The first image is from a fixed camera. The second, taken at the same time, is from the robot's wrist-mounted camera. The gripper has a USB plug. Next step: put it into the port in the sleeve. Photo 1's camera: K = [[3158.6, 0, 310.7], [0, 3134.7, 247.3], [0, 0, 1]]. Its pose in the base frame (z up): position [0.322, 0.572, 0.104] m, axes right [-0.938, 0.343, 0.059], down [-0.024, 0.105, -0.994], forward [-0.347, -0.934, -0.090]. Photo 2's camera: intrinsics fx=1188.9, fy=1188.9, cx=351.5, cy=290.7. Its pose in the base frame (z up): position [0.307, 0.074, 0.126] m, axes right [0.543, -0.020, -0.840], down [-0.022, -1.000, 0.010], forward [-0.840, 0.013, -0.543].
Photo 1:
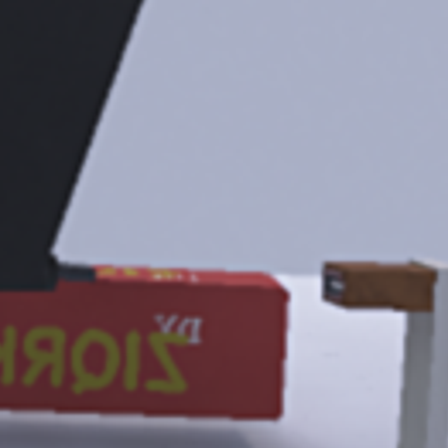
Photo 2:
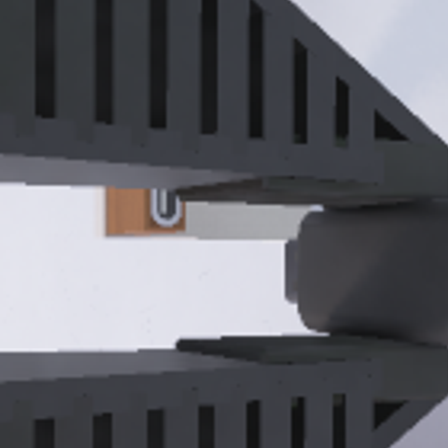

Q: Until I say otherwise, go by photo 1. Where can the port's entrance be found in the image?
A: (332, 285)

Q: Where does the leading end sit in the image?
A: (90, 273)

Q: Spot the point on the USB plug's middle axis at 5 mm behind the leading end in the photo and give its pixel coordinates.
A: (61, 271)

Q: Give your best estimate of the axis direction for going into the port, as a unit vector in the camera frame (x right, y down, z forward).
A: [0.95, 0.03, 0.31]

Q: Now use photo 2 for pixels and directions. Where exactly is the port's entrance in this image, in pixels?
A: (166, 190)

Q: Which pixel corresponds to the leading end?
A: (292, 270)

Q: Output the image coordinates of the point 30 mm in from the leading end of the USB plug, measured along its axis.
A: (425, 271)

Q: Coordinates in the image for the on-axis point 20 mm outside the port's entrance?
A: (226, 182)

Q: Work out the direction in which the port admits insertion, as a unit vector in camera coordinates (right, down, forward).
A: [-0.54, -0.02, 0.84]

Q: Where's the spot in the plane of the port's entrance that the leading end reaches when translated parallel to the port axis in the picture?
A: (168, 270)

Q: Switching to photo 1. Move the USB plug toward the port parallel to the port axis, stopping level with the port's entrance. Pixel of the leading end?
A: (309, 278)

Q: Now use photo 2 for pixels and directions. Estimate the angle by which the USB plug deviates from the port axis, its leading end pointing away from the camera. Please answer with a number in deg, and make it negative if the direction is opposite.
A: 2

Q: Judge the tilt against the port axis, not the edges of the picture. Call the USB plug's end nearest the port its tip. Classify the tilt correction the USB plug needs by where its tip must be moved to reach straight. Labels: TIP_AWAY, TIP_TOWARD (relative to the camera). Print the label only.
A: TIP_TOWARD
